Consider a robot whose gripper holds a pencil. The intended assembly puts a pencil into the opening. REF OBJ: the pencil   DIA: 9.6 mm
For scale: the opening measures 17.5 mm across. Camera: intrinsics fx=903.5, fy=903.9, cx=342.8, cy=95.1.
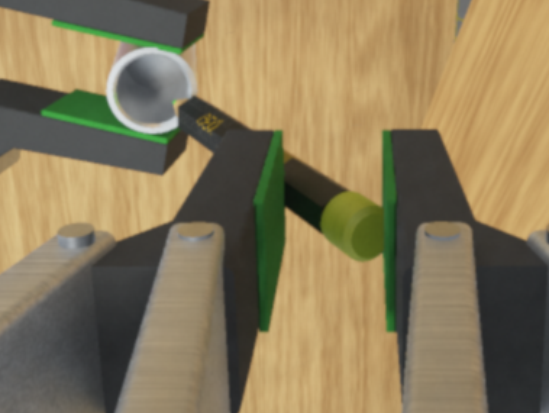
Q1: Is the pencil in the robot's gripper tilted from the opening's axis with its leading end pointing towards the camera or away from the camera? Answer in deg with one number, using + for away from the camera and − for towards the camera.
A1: 3
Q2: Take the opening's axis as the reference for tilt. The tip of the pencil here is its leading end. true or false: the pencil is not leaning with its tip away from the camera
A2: false
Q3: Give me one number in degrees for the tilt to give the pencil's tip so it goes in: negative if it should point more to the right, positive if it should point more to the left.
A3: -20°
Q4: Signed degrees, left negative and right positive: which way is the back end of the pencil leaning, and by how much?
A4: +20°
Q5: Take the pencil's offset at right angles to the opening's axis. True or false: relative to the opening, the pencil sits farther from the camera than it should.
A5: True
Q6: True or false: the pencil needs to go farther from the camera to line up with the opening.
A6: False
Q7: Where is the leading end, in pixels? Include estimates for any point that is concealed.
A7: [175, 101]
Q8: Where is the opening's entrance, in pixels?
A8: [152, 91]
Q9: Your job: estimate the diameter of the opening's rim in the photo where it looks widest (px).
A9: 73 px
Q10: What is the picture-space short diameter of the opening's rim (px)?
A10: 68 px
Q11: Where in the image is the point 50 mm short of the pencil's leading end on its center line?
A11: [261, 160]
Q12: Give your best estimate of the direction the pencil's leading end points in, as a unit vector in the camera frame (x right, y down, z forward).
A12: [-0.50, -0.23, 0.84]
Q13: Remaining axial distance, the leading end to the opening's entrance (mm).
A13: 0 mm
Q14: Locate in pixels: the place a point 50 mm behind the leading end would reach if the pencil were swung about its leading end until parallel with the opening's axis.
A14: [171, 173]
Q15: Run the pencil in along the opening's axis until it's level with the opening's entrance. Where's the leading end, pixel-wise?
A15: [175, 101]
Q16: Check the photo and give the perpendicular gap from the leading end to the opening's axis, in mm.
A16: 6 mm
